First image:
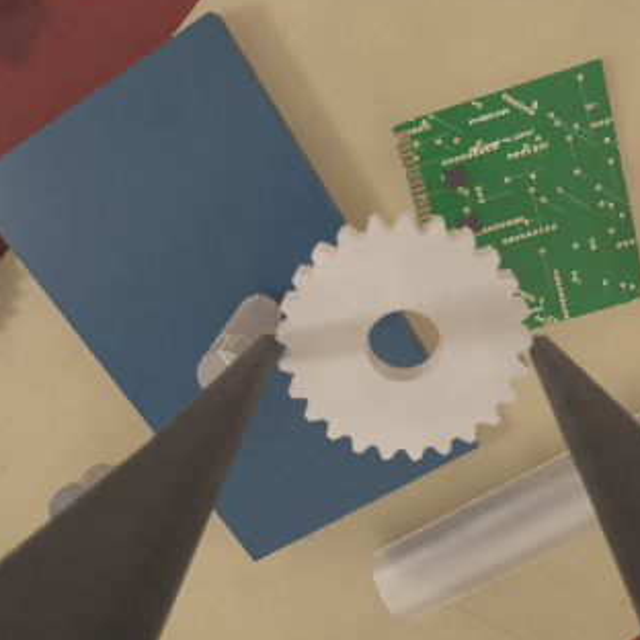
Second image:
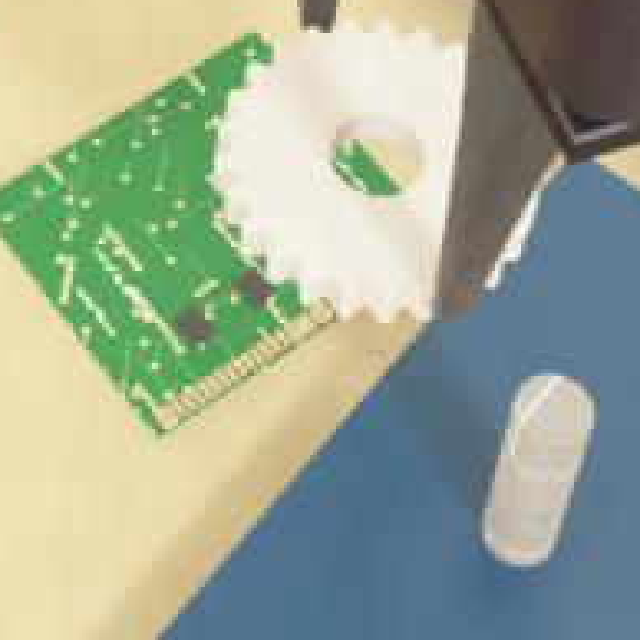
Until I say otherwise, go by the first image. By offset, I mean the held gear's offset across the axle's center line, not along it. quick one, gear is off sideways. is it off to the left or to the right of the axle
to the right
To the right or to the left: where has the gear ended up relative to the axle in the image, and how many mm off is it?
To the right, 34.7 mm
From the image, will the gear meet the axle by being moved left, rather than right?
Yes
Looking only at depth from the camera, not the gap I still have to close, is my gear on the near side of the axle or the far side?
It's on the near side.
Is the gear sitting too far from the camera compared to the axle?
No
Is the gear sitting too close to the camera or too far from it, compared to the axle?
Too close
